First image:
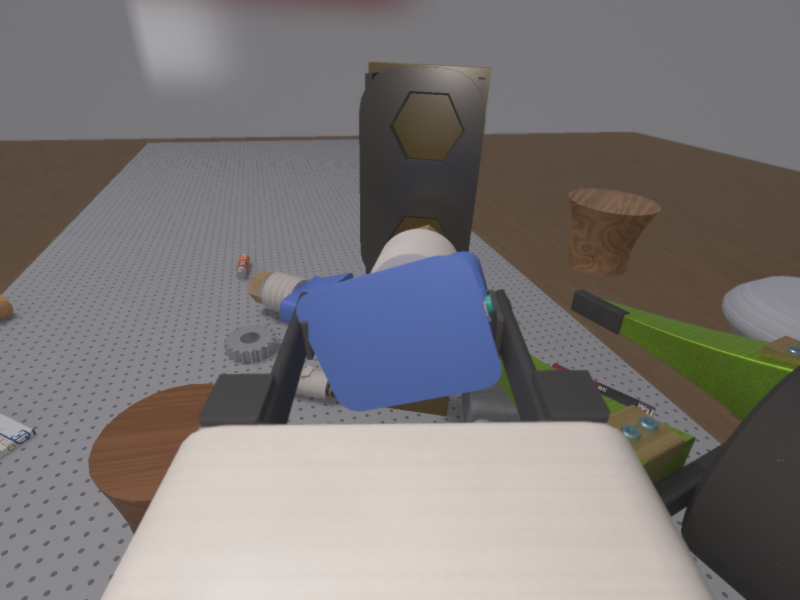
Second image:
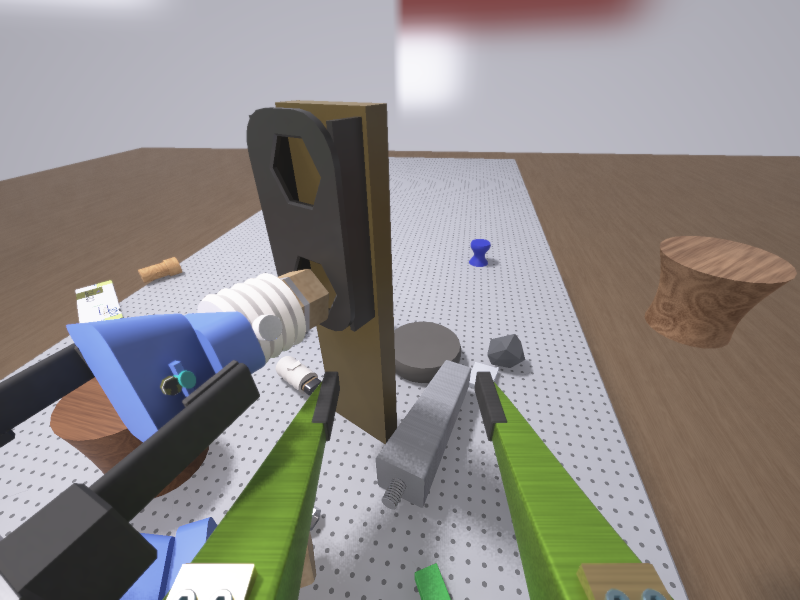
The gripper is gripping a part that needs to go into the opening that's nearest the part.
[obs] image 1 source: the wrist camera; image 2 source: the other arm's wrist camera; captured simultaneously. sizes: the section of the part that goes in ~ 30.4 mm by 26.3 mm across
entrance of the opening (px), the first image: (419,244)
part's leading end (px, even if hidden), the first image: (422,252)
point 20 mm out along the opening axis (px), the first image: (414,261)
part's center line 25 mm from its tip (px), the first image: (417,271)
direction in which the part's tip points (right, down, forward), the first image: [0.14, -0.43, 0.89]
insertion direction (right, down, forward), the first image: [0.16, -0.50, 0.85]
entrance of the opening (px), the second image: (313,285)
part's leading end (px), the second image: (310,294)
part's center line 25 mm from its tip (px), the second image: (268,315)
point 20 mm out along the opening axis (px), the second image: (281,303)
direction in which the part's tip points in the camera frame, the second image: [0.59, -0.40, 0.70]
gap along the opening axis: 5 mm
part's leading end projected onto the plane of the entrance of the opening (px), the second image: (317,290)
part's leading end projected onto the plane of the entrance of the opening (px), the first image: (423,249)
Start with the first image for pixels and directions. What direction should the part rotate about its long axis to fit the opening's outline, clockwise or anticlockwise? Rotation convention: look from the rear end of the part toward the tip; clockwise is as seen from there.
clockwise
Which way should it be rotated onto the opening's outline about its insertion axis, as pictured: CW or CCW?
CW
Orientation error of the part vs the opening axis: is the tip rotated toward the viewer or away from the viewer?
away
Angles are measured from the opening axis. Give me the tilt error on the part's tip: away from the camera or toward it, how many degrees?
Away from the camera, 4°
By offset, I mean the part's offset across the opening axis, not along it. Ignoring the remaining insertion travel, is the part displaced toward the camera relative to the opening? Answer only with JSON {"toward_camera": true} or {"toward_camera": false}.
{"toward_camera": false}
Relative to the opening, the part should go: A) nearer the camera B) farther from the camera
A
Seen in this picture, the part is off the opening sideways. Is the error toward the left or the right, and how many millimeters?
Toward the right, 3 mm
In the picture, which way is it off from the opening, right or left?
right
